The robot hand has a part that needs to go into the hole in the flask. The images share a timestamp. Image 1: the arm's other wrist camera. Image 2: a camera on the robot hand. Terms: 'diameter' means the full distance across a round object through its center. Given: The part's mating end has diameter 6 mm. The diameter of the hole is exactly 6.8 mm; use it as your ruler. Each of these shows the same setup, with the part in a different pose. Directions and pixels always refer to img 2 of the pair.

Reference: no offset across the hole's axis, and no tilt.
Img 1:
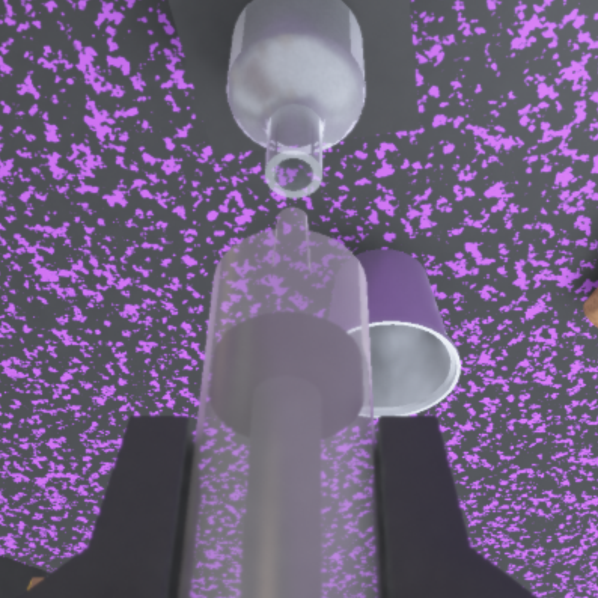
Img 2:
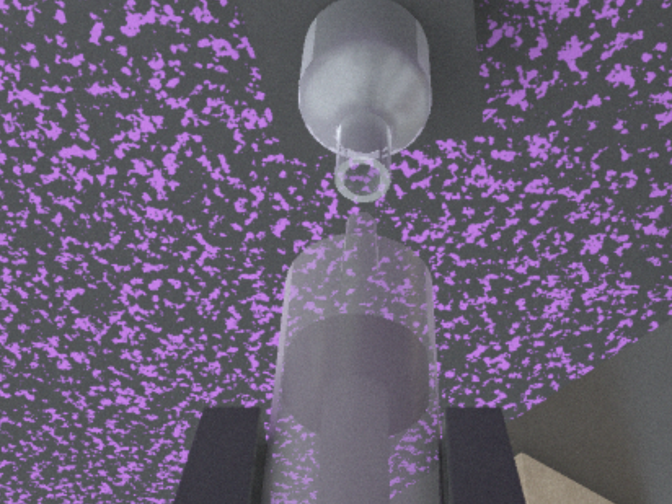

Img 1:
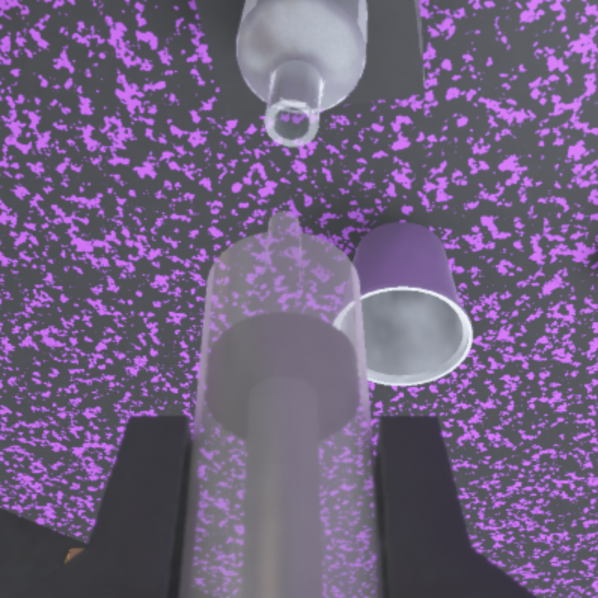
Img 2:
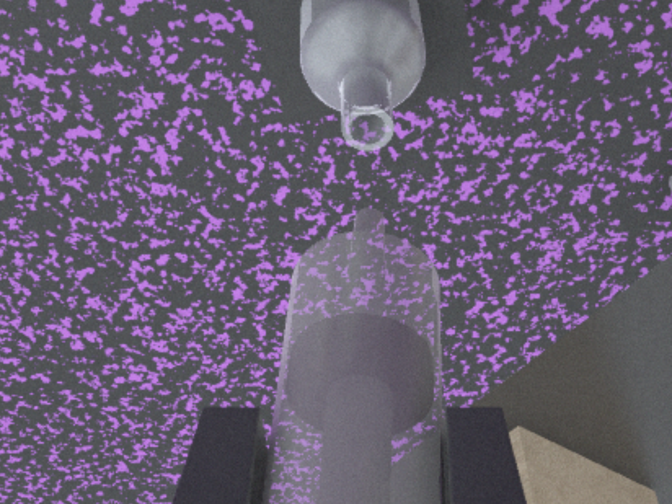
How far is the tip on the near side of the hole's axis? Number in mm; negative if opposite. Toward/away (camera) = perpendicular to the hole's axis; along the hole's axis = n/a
1.1

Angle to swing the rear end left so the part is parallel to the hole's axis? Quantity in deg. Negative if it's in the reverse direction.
-4

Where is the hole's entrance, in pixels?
(367, 129)

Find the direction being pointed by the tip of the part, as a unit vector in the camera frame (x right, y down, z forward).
[0.02, -0.75, 0.67]
